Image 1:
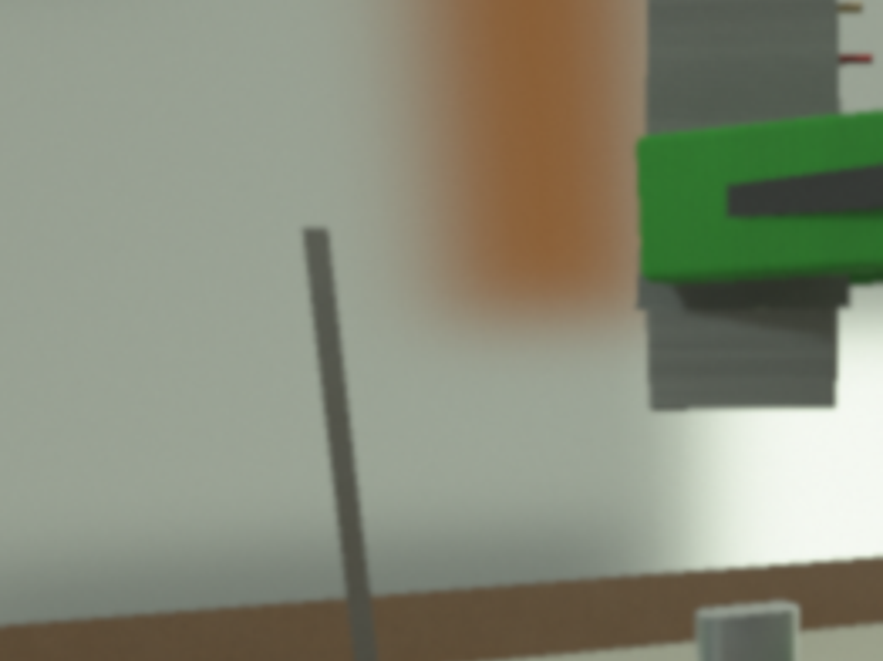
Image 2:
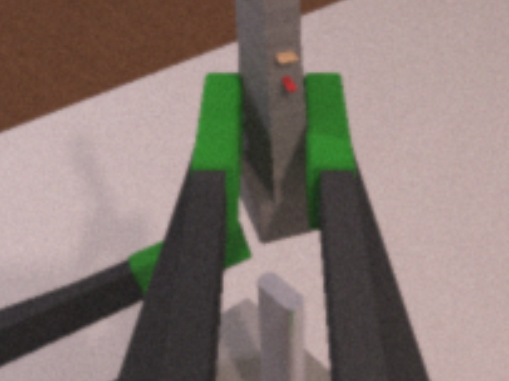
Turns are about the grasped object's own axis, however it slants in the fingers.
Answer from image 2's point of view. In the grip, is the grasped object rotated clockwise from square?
No

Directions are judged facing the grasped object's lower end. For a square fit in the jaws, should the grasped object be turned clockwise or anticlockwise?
Anticlockwise

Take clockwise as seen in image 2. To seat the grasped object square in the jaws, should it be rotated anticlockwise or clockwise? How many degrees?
Clockwise, 17°

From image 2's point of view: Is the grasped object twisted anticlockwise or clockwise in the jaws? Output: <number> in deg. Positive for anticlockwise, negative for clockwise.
+17

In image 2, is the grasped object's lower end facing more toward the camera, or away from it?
Away
